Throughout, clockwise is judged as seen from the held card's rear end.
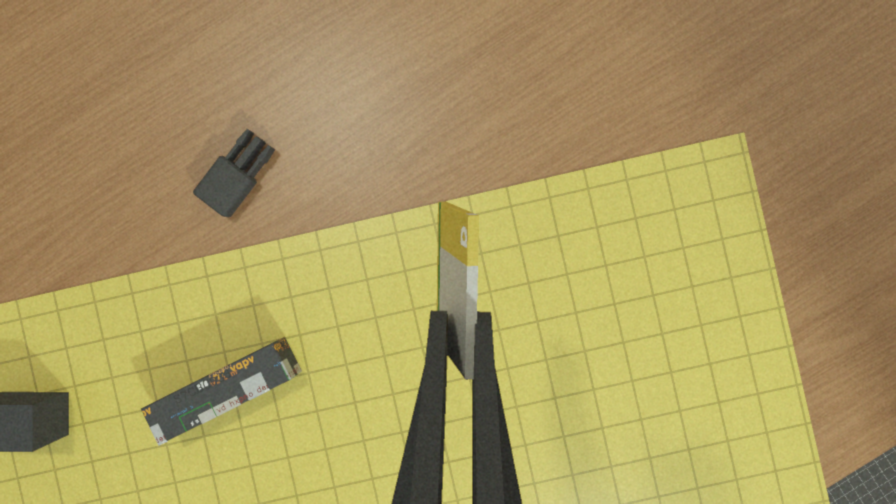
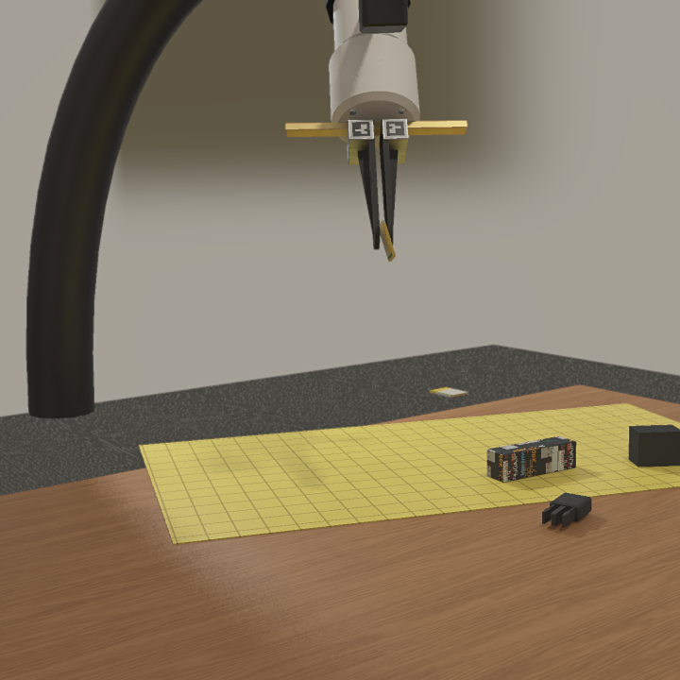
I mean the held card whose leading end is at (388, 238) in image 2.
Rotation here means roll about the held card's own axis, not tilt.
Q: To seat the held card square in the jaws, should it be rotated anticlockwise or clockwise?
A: Anticlockwise

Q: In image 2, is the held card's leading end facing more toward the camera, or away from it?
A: Toward
